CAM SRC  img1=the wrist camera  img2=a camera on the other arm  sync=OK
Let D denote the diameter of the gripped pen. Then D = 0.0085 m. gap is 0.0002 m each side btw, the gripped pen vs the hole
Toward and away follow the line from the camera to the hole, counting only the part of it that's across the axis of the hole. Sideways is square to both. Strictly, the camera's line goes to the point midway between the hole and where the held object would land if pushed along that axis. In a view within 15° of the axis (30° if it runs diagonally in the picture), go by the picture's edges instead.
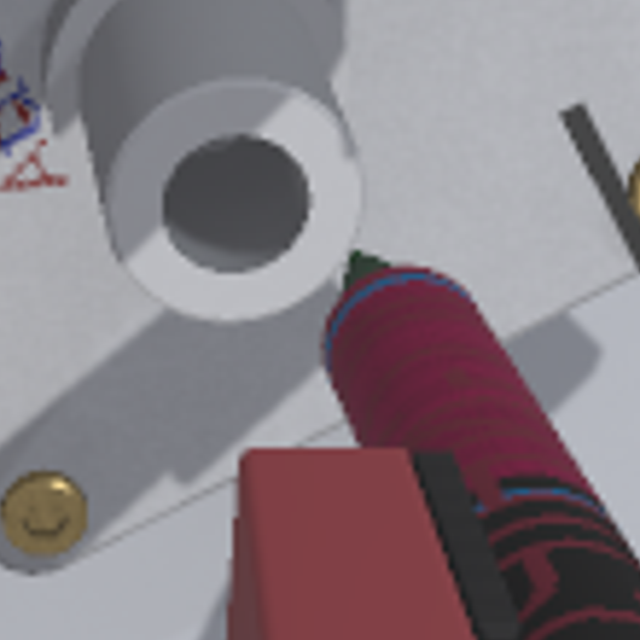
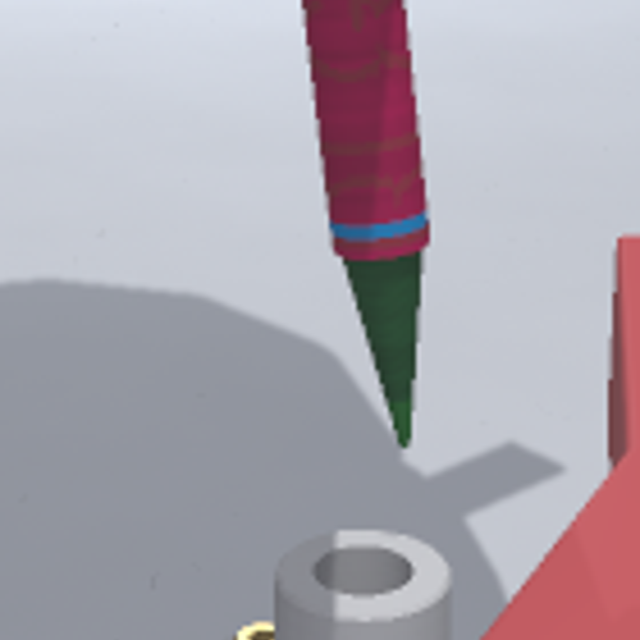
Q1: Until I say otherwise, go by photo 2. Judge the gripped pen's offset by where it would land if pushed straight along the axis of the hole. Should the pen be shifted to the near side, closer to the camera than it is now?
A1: Yes
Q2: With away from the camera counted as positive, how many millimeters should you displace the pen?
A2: -4.5 mm
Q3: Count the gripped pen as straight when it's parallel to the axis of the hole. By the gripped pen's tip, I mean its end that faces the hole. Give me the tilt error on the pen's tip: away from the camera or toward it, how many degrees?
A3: Toward the camera, 5°
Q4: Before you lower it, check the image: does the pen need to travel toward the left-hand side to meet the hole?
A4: Yes
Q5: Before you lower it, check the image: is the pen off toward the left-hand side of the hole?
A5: No
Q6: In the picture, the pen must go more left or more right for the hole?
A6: More left
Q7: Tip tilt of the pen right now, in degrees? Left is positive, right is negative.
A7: -7°
